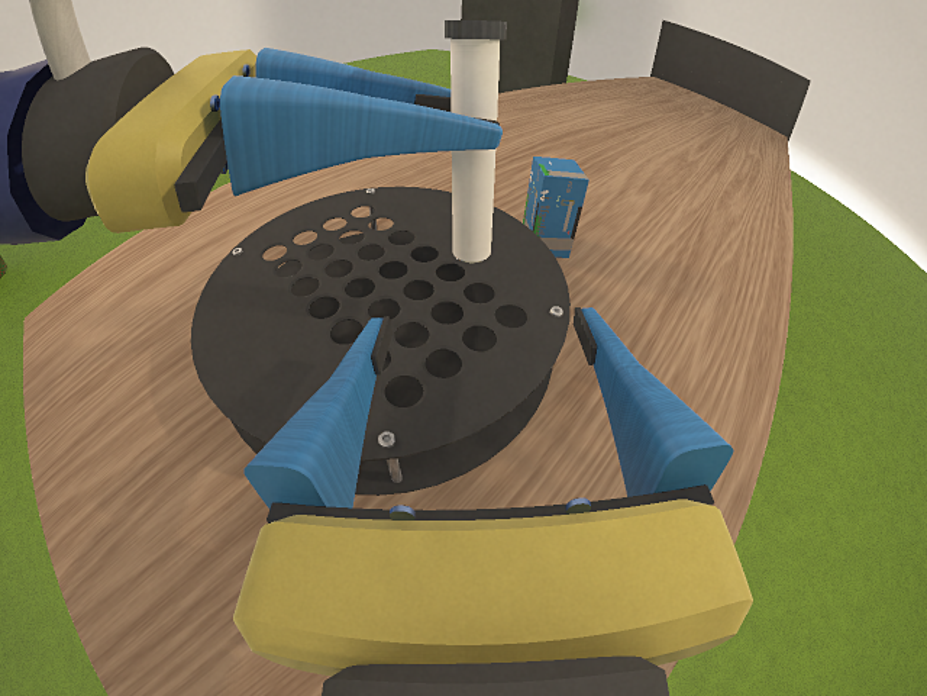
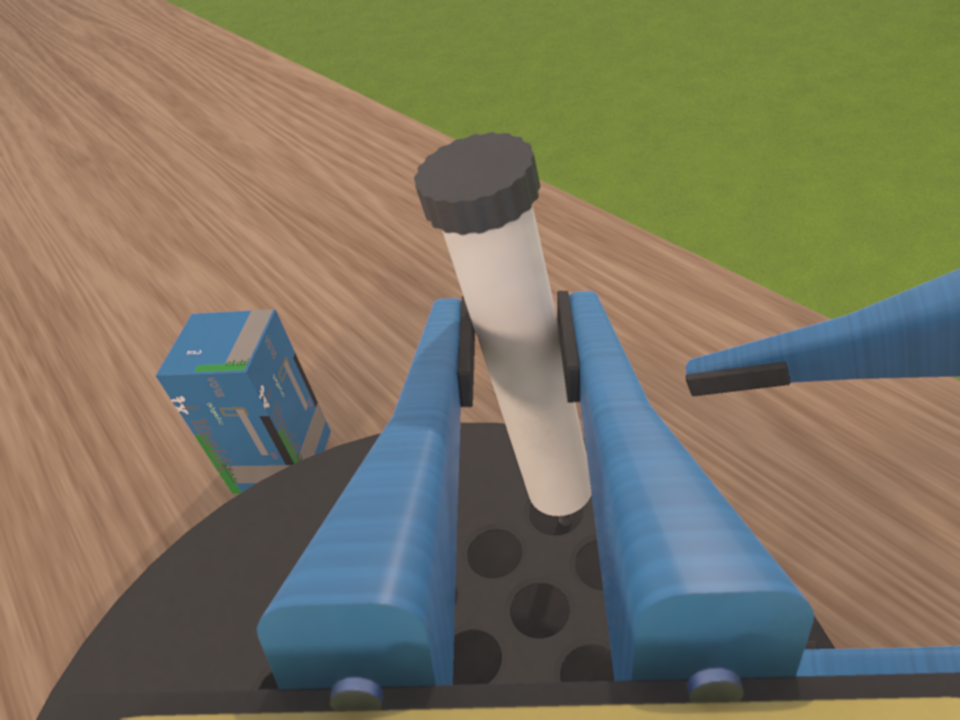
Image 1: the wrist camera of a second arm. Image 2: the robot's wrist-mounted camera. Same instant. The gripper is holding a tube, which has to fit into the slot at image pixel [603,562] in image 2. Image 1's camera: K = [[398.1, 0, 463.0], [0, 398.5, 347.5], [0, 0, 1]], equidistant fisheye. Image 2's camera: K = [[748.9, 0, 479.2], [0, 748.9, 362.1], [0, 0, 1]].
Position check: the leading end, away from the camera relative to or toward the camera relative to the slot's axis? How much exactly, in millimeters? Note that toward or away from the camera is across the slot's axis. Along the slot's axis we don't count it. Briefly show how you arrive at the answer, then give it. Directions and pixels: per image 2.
Image 2: leading end at [560, 490], slot at [603, 562]
Image 1: leading end at [471, 253], slot at [479, 336]
Let g be the gap along the axis, d the offset away from image 2's camera, and s the offset to the right in image 2
s ≈ -9.0 mm
In image 2 it looks 17.5 mm out along the axis: 0.51 g + 0.86 d + 0.03 s = 17.5
In image 1 it looks -7.2 mm across the axis (right is positive): 0.96 d + 0.3 s = -7.2
Solving: g = 42.7 mm, d = -4.7 mm
So: 4.7 mm toward

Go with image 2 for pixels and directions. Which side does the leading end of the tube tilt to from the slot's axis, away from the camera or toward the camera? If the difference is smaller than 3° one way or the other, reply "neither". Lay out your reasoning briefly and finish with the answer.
If it were straight, the tube would be seen about 36° from end-on
It's seen about 35° from end-on
Its upper end leans 36 - 35 = 1° toward the camera, so its leading end points away from the camera
So: neither

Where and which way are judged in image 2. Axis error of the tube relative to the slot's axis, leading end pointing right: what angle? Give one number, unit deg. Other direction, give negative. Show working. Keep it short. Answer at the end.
Leading end at [560, 490]
50 mm back along its center line: [522, 347]
If it were straight, that would be at [539, 339]
The difference has a component of 17.4 px left
At about 5.07 px/mm, that's 17.4 / 5.07 = 3.4 mm
Its upper end leans asin(3.4 / 50) = 4° that way, so its leading end points right
So: 4
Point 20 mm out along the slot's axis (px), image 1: [483, 306]
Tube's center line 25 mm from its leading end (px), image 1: [472, 198]
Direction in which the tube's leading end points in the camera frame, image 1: [0.00, 0.69, 0.72]
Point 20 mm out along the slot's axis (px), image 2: [600, 523]
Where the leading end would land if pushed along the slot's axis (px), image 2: [574, 580]
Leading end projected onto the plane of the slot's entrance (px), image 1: [466, 324]

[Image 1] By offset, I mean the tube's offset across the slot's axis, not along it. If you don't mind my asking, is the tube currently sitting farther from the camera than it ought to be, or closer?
farther

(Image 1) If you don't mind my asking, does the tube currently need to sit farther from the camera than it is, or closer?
closer

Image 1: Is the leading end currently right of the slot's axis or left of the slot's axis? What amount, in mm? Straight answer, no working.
7.0 mm left
